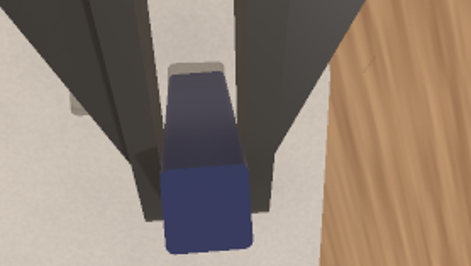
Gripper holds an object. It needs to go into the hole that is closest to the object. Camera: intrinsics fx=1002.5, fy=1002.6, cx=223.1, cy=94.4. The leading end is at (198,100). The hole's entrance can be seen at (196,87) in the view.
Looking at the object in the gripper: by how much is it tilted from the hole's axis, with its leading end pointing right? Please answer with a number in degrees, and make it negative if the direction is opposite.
0.0

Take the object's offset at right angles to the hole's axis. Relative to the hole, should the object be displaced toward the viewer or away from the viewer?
Away from the viewer

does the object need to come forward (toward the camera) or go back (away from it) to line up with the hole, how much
back, 2.8 mm

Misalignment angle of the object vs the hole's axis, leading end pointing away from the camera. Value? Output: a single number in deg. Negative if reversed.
19.2

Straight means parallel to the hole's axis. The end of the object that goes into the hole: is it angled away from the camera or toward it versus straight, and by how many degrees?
Away from the camera, 19.2°

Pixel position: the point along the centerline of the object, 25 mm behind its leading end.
(201,139)

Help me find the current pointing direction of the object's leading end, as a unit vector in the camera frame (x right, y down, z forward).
[-0.04, -0.18, 0.98]

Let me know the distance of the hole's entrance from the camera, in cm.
15.4 cm

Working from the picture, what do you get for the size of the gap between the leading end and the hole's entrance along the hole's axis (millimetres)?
8.9

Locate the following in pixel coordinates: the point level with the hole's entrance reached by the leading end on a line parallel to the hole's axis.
(196,71)

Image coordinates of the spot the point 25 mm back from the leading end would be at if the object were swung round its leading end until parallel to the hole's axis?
(206,201)
